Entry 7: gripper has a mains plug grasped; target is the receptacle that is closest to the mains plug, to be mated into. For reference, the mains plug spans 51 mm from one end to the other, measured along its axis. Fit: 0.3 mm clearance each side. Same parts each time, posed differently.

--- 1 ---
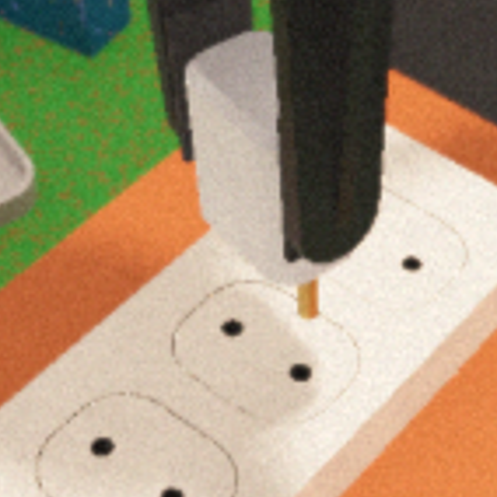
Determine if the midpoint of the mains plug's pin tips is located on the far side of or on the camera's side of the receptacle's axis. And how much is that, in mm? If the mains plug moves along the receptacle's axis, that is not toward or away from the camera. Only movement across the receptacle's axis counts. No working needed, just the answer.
Far side, 0.5 mm

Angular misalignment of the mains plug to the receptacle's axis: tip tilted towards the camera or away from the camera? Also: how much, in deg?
Towards, 3 deg
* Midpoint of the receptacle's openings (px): (266, 350)

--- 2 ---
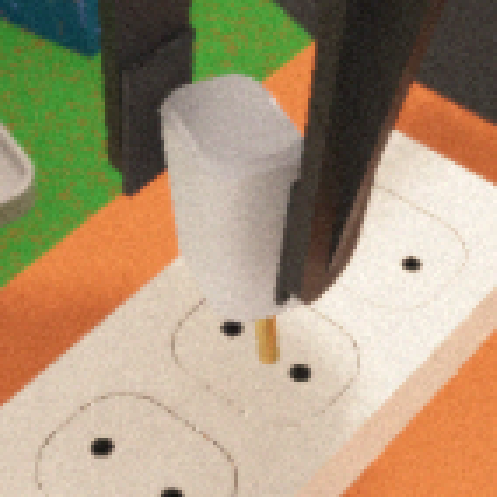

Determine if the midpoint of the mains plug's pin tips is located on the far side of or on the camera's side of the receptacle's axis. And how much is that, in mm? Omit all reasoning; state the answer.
Camera's side, 3.8 mm

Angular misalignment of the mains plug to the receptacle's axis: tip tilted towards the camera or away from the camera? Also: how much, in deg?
Towards, 9 deg
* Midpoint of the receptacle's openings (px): (266, 350)

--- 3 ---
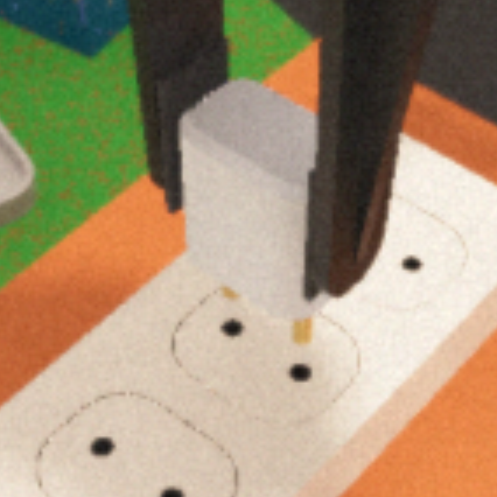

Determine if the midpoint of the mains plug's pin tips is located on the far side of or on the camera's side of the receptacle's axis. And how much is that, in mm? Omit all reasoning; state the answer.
0.0 mm

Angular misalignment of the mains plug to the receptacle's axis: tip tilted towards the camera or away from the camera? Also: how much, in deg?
0 deg
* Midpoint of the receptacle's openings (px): (266, 350)

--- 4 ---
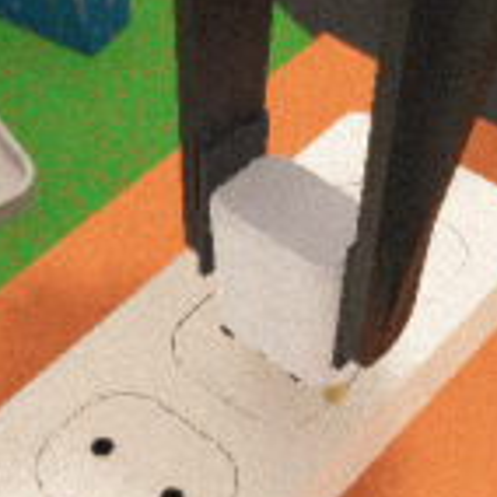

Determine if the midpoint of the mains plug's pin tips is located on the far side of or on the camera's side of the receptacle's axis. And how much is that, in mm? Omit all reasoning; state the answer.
Camera's side, 6.2 mm

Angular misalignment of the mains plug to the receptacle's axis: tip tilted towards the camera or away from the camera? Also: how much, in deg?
Away, 2 deg
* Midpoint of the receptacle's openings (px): (266, 350)

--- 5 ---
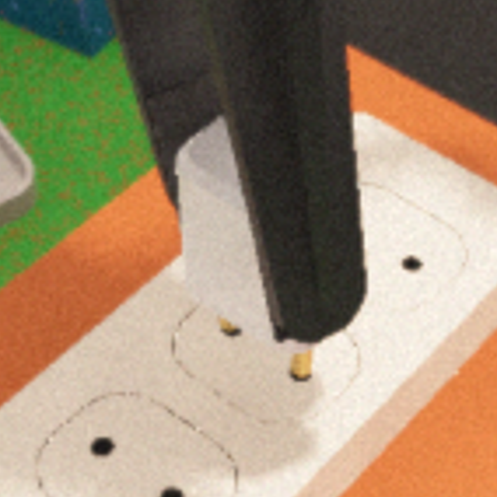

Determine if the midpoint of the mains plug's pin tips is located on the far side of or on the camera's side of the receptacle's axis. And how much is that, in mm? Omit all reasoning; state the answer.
Camera's side, 6.7 mm

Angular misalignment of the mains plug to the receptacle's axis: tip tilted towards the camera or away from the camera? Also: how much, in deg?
0 deg
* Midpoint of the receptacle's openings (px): (266, 350)

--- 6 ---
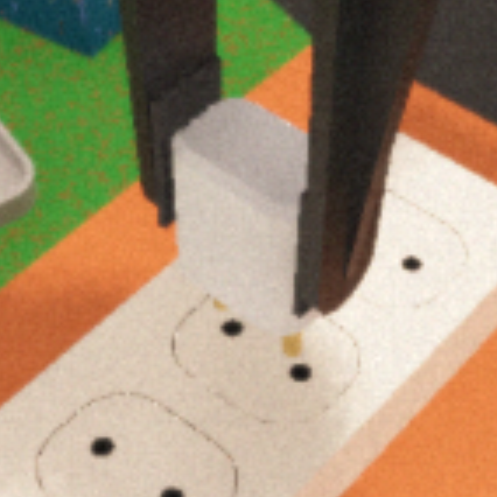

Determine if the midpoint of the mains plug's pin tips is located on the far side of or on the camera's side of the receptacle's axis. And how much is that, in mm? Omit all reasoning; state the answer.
Far side, 0.4 mm

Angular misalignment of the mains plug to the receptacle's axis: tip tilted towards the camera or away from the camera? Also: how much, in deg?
Away, 1 deg
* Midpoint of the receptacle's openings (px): (266, 350)

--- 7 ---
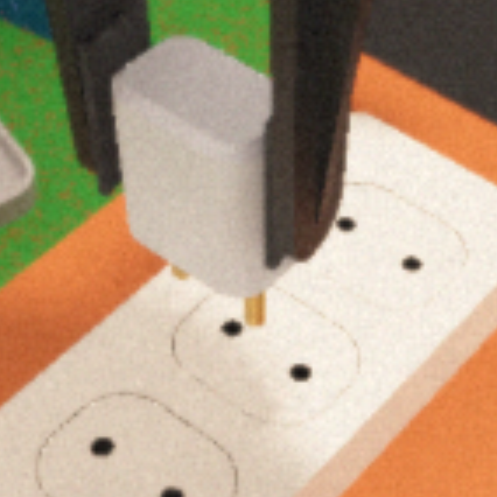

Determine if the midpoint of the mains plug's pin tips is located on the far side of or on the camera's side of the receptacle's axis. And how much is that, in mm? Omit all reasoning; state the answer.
Camera's side, 8.3 mm

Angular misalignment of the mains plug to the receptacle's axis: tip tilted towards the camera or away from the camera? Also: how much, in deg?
Towards, 1 deg
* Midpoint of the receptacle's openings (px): (266, 350)
